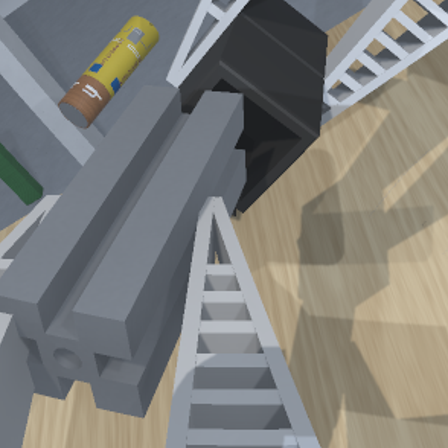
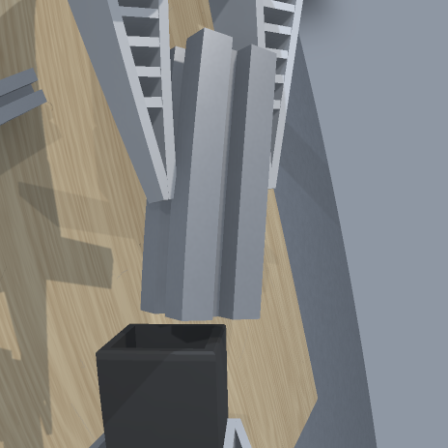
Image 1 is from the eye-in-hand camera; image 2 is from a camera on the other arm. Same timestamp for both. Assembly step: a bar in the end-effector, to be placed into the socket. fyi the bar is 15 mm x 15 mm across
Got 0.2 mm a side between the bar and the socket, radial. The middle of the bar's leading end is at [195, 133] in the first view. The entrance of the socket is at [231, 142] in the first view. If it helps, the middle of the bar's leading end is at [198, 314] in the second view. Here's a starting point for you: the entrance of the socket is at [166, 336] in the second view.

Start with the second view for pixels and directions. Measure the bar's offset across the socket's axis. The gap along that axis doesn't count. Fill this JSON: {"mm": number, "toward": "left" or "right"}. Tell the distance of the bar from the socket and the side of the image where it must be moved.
{"mm": 6, "toward": "left"}

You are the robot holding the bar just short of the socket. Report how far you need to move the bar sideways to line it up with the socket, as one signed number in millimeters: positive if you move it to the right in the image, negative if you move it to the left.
-6 mm

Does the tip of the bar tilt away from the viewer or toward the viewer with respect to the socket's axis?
Toward

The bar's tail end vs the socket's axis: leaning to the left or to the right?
Right

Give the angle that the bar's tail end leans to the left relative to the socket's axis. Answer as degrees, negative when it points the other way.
-5
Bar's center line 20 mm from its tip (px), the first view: [150, 212]
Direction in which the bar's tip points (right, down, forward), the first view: [0.21, -0.44, 0.88]
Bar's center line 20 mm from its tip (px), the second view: [205, 197]
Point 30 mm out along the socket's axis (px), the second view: [161, 159]
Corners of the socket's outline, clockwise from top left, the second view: [110, 347], [134, 325], [214, 325], [204, 348]
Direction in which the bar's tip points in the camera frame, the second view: [-0.06, 0.99, 0.10]
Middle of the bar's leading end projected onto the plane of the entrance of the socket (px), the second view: [199, 335]
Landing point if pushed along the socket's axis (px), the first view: [200, 122]

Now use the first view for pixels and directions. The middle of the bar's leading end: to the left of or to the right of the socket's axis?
Left
